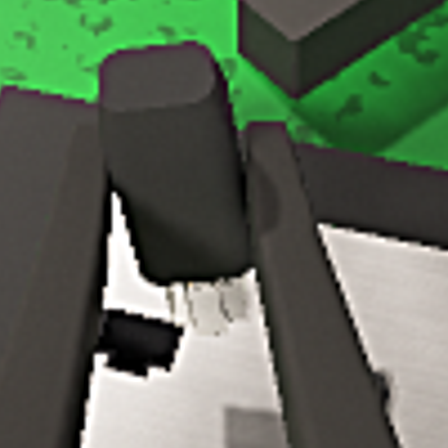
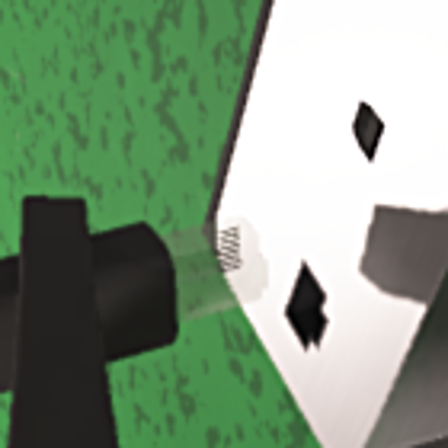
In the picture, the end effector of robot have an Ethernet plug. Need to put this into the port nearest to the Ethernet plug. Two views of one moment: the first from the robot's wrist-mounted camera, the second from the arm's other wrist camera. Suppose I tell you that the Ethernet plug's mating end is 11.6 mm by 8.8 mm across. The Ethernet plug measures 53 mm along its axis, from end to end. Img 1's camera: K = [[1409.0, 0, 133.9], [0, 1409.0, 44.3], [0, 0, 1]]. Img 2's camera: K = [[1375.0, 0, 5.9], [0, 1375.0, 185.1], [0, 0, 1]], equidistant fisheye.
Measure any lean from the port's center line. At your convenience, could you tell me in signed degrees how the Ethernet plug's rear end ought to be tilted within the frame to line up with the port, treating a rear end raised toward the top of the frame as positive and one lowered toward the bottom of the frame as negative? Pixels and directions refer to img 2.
+4°

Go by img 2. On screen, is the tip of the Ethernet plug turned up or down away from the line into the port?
up

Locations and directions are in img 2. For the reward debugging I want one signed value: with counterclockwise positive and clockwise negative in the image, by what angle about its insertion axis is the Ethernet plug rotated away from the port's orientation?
17°

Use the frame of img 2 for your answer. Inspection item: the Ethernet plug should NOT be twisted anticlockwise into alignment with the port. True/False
True

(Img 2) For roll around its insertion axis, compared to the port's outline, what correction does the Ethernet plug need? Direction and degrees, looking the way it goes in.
Clockwise 17°

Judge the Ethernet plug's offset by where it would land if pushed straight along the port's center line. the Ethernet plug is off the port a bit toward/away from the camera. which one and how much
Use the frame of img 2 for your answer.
toward, 8.5 mm

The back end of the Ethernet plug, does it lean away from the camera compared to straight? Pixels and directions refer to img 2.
Yes

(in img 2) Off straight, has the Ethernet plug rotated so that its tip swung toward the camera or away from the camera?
Toward the camera

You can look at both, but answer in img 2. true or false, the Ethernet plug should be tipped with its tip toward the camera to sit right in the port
false

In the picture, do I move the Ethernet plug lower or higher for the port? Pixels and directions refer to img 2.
Move it lower in the picture.
